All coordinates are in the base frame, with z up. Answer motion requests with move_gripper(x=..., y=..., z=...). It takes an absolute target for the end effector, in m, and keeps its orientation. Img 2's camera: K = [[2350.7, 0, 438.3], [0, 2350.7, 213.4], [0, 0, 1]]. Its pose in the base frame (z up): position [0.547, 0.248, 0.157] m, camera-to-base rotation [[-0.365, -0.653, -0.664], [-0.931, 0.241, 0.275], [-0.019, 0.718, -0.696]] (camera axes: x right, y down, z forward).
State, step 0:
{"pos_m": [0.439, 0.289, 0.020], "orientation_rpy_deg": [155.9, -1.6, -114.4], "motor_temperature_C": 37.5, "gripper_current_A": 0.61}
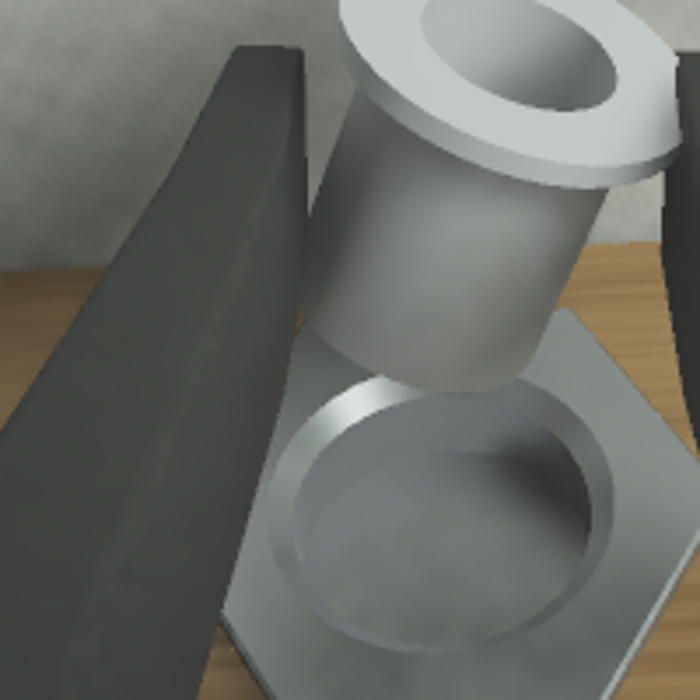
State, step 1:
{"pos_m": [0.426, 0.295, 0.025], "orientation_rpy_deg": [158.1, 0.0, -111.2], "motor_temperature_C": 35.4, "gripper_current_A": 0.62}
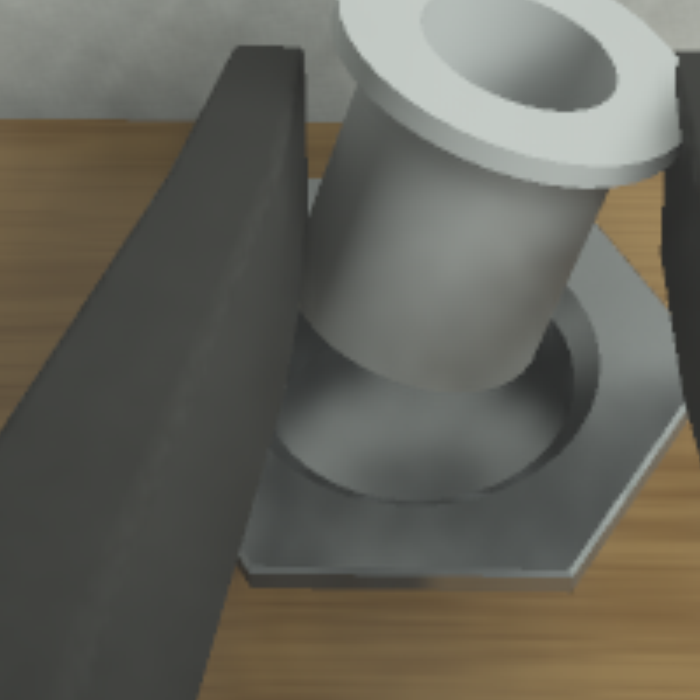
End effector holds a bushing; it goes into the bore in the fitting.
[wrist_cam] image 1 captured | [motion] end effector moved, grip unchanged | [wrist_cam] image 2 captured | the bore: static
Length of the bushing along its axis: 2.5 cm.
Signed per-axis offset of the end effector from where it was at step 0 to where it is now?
[-0.013, 0.006, 0.005]
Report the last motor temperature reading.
35.4 C
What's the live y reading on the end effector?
0.295
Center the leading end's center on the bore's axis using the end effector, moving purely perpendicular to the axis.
move_gripper(x=0.426, y=0.295, z=0.025)
